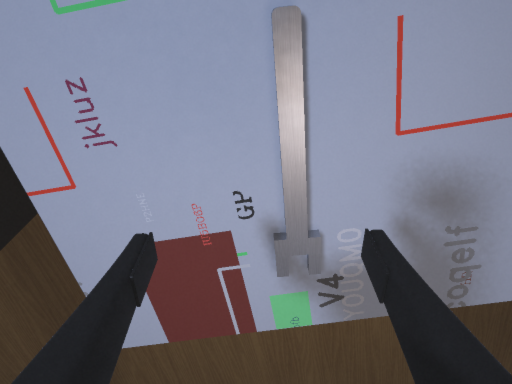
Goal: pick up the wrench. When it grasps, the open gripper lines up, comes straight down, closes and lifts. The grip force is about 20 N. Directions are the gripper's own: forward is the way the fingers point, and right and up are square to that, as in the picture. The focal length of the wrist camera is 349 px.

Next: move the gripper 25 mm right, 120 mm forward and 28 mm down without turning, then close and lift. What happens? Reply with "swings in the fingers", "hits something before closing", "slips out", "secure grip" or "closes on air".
secure grip

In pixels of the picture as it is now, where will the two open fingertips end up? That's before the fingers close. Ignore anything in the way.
(235, 175) and (348, 173)

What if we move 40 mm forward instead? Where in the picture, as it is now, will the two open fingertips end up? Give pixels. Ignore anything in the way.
(174, 196) and (341, 194)

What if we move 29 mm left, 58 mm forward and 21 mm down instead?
(135, 213) and (280, 211)

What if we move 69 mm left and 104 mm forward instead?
(91, 150) and (217, 148)
